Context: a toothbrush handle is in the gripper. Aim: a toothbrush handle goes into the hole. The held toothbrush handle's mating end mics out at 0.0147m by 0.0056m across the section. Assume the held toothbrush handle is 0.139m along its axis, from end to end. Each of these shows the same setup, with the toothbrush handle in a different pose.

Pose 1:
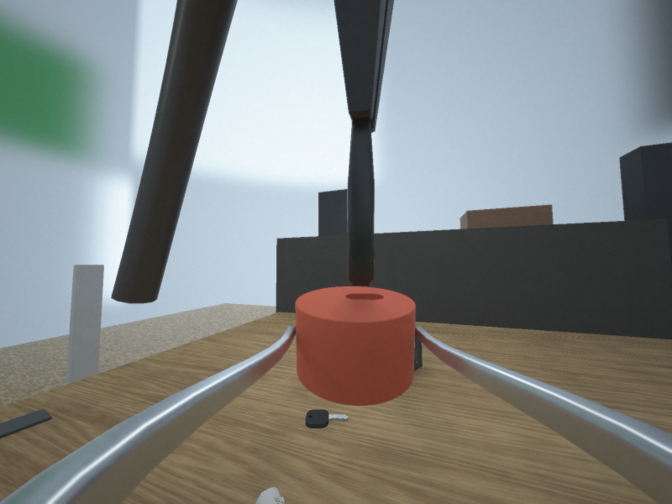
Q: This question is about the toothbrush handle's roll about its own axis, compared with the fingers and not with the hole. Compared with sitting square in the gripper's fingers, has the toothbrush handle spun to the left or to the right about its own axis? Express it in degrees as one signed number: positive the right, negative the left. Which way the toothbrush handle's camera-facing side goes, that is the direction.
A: +11.6
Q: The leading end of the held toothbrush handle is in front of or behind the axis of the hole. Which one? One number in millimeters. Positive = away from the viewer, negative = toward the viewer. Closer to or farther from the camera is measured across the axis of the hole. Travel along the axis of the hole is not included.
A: -0.9
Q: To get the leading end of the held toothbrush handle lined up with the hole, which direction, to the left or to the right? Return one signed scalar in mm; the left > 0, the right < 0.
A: -2.1
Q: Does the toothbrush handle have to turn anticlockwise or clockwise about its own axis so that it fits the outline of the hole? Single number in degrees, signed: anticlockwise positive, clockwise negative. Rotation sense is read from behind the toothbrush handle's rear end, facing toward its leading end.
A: 0.0
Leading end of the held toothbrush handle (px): [360, 285]
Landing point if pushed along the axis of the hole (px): [360, 296]
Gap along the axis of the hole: 6.6 mm

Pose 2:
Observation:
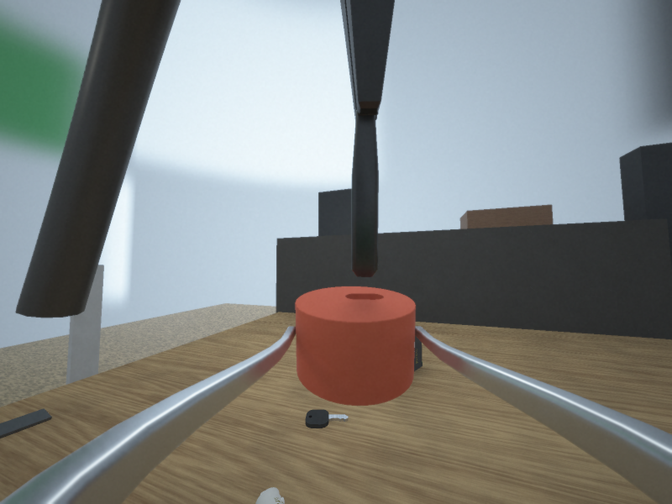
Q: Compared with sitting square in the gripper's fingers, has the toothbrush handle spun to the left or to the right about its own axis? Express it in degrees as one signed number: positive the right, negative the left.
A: 0.0
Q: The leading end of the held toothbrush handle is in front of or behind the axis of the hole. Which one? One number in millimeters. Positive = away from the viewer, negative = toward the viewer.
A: 0.0
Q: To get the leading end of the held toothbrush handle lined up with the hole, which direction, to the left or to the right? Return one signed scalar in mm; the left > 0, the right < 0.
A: 0.0
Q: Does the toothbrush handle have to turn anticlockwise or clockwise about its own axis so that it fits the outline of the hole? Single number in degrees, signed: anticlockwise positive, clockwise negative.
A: 0.0
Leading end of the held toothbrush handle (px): [364, 276]
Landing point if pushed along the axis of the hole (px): [364, 296]
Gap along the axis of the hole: 11.5 mm

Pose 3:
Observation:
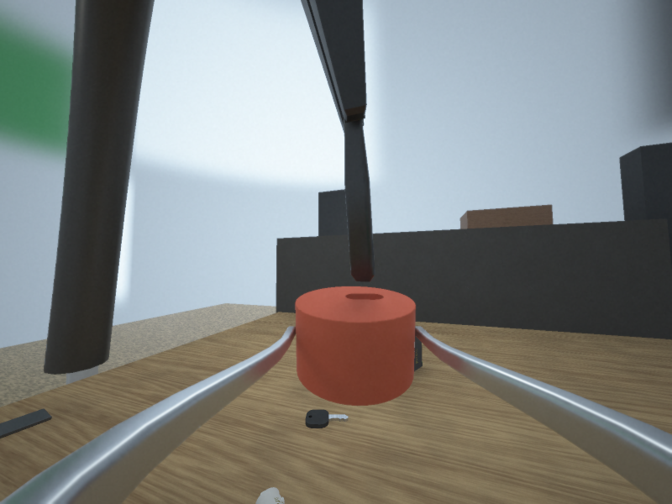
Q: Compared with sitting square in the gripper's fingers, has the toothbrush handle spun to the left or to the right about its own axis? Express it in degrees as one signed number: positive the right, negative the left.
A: -27.8
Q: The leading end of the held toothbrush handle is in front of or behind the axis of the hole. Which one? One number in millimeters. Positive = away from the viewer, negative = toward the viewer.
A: +3.3
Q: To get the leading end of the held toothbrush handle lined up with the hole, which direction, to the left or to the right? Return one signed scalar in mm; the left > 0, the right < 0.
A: -0.8
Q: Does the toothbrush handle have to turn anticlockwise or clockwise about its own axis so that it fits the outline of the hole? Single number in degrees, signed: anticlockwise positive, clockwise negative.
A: +27.7
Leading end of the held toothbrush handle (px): [363, 280]
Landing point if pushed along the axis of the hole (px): [362, 294]
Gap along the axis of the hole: 8.2 mm

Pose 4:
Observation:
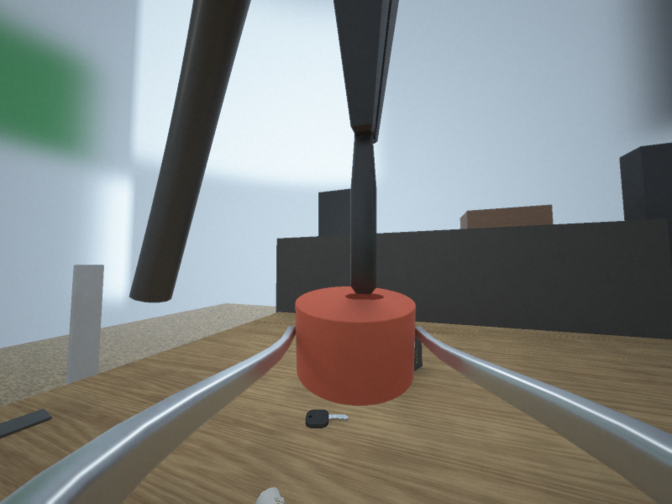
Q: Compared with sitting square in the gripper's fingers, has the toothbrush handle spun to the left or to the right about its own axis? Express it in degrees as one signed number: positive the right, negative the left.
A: 0.0
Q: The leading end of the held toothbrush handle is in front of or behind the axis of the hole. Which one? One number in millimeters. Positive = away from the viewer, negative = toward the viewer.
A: -2.5
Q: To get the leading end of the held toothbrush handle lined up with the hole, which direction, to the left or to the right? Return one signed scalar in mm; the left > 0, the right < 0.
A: -0.5
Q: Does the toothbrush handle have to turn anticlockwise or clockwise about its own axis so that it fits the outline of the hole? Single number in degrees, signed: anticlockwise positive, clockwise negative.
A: +14.0
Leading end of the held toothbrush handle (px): [363, 293]
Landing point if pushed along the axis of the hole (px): [363, 297]
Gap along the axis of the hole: 2.3 mm

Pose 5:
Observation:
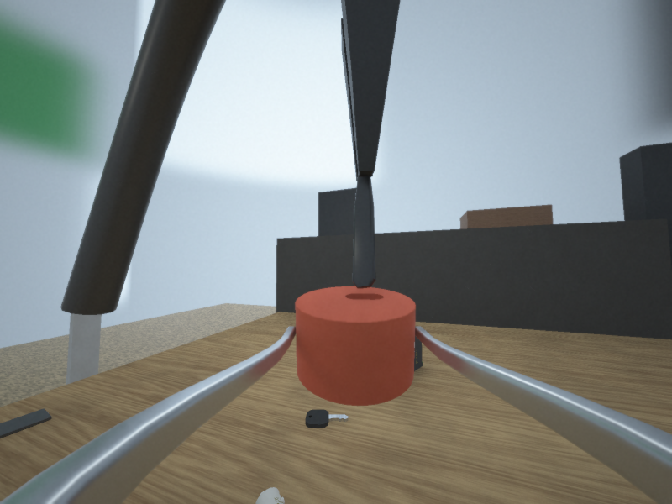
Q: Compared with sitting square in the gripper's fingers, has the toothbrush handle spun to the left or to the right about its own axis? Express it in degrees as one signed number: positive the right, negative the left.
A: -29.2
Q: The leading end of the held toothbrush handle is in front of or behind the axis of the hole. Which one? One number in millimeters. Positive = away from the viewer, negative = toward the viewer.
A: +5.6
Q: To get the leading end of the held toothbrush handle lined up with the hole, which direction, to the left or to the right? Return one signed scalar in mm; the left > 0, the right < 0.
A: -0.3
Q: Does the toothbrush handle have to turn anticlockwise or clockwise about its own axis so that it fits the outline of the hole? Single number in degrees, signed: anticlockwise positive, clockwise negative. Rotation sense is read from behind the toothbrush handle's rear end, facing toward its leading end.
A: +28.5
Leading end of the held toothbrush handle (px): [363, 287]
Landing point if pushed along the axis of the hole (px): [363, 293]
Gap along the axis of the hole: 3.9 mm

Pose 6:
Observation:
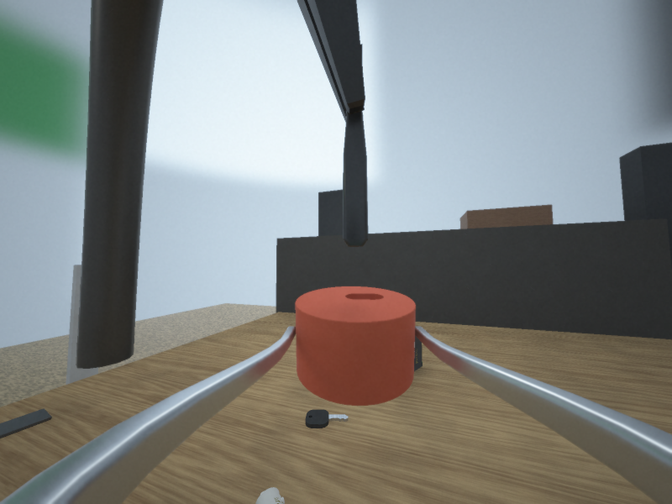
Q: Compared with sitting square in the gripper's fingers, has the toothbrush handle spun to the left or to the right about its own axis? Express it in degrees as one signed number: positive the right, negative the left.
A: -2.9
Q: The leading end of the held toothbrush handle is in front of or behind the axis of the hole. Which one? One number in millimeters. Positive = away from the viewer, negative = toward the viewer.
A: +2.8
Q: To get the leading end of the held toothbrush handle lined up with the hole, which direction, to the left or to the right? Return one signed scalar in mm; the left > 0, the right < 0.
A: -5.2
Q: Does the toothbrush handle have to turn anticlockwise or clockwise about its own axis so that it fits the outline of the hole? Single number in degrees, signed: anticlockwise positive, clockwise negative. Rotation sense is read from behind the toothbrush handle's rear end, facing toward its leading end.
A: +2.9
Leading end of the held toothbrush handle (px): [355, 246]
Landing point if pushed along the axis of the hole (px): [355, 294]
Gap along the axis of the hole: 28.5 mm
